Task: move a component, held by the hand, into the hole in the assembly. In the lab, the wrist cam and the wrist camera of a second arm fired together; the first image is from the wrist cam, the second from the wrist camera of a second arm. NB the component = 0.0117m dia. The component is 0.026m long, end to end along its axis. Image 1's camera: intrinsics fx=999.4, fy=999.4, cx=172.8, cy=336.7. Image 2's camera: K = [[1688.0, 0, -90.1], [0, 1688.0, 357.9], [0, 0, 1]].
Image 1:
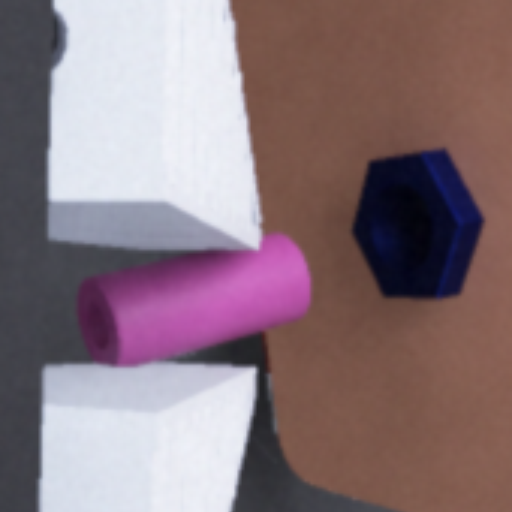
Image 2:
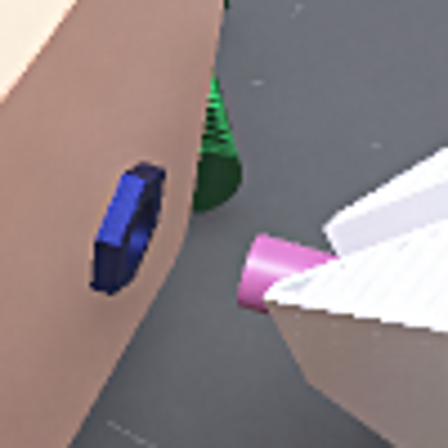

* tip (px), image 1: (282, 277)
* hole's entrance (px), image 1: (401, 228)
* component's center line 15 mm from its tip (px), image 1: (182, 304)
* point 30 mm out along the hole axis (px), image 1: (205, 260)
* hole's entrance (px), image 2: (140, 232)
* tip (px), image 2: (248, 270)
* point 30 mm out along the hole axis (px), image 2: (328, 297)
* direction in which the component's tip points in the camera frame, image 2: [-0.92, -0.30, 0.27]
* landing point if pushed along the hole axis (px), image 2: (147, 235)
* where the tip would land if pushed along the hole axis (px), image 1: (383, 259)

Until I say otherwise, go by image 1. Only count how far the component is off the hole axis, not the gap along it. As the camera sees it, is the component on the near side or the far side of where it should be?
the far side

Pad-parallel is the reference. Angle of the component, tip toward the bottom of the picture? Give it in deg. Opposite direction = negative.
-15

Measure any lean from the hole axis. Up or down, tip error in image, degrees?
Up 4°

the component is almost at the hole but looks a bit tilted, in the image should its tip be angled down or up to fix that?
its tip should be angled down.

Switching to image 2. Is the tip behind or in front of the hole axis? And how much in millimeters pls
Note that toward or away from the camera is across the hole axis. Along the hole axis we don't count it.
behind, 5.8 mm

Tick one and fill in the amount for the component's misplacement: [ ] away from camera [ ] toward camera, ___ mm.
Away from camera, 5.8 mm
